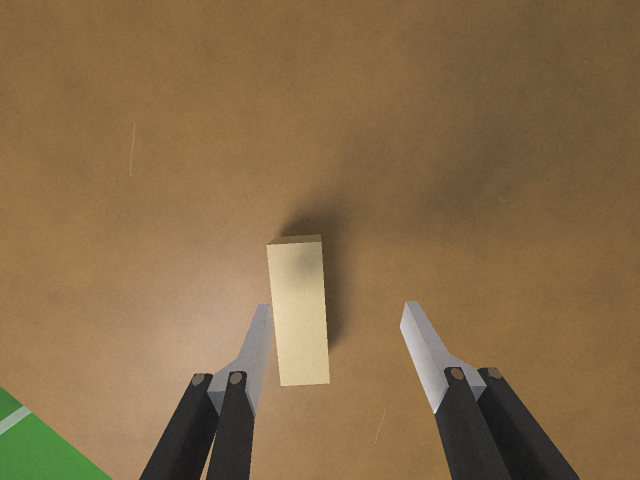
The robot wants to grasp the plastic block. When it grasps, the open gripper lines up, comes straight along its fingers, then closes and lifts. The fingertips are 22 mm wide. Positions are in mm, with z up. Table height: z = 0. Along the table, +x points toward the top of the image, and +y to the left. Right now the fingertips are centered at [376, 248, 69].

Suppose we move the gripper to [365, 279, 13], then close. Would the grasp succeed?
Yes.

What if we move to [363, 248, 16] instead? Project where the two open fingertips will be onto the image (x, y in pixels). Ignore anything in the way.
[285, 298] and [378, 297]
